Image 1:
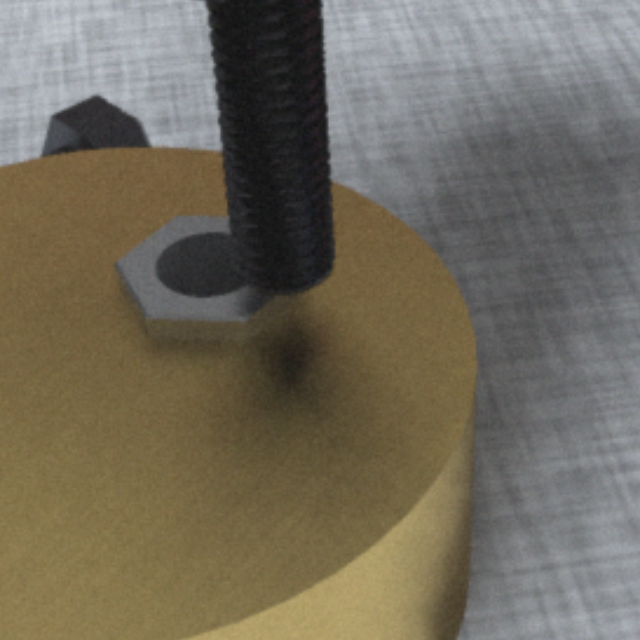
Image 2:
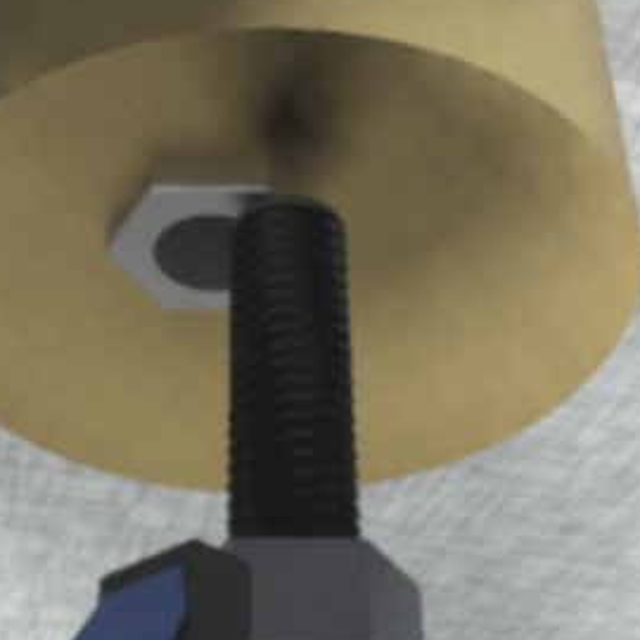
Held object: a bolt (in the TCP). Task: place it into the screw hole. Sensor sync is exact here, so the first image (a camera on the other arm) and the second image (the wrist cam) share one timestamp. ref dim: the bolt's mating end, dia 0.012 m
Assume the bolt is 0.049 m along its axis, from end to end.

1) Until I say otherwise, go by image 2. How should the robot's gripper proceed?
Move the bolt 7.7 mm left and 6.6 mm farther from the camera. Then guide it straight in.
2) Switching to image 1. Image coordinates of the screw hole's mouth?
[209, 263]
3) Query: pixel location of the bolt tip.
[284, 266]
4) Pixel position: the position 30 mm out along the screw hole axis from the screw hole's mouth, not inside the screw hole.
[181, 34]
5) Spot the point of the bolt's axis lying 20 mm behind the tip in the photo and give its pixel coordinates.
[273, 115]
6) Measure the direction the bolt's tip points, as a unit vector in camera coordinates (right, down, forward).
[0.03, 0.74, 0.68]
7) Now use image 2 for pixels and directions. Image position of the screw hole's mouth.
[212, 254]
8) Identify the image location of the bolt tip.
[287, 232]
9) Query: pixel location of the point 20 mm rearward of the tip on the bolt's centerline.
[290, 400]
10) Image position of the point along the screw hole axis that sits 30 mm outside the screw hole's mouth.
[208, 504]
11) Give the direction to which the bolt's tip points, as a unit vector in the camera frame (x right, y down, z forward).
[0.00, -0.88, 0.47]
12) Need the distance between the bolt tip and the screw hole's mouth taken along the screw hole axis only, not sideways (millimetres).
2.6
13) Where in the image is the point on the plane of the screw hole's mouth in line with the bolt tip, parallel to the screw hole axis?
[287, 212]
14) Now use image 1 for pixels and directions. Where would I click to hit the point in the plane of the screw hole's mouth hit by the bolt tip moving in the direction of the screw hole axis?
[286, 284]
